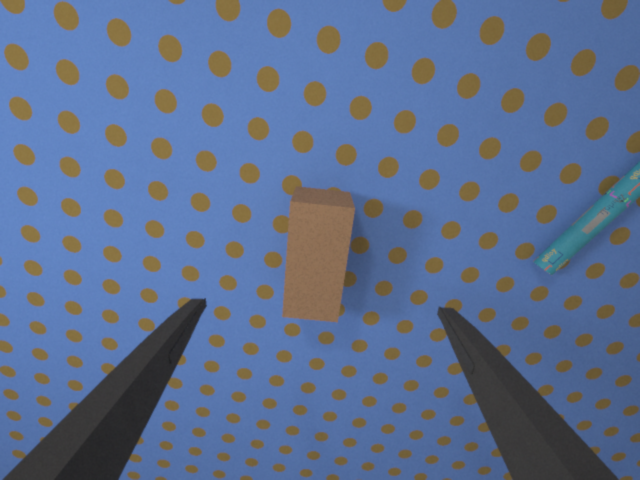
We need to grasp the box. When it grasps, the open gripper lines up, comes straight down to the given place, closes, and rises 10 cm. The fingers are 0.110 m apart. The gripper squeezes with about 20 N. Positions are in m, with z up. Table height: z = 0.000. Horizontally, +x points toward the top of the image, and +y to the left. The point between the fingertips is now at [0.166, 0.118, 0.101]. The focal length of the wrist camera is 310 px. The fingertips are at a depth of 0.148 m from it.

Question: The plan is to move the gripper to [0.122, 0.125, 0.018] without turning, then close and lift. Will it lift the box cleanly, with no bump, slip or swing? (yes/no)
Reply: yes
